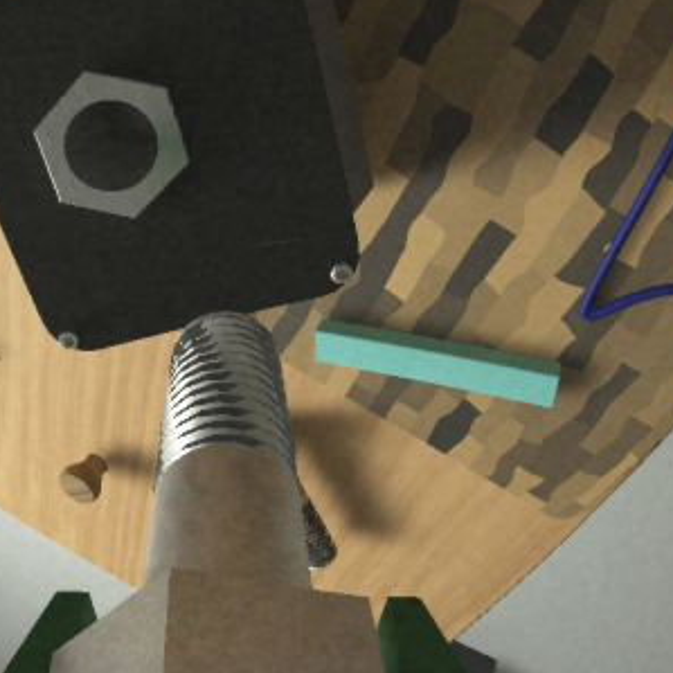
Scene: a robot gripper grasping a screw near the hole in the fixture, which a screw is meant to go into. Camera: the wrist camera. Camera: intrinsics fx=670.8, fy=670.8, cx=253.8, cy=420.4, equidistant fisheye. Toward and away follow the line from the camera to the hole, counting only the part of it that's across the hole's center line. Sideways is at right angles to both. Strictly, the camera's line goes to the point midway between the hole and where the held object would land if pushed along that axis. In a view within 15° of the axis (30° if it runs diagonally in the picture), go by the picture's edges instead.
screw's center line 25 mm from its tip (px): (226, 437)
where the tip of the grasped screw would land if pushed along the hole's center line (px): (231, 267)
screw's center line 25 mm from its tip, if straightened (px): (220, 441)
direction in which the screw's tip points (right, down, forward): [-0.04, -0.56, 0.83]
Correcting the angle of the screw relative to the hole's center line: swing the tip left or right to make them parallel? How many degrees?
1° right
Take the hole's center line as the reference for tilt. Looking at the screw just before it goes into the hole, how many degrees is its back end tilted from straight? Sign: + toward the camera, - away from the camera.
+2°
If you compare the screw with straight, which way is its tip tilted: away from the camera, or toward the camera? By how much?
Away from the camera, 2 degrees
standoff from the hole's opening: 42 mm
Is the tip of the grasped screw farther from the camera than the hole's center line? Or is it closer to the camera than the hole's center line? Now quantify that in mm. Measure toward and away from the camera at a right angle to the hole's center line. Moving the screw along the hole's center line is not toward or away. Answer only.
19 mm farther
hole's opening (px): (110, 146)
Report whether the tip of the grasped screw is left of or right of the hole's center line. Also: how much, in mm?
35 mm right
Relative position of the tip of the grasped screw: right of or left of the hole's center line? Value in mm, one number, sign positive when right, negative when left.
35
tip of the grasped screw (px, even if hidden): (225, 357)
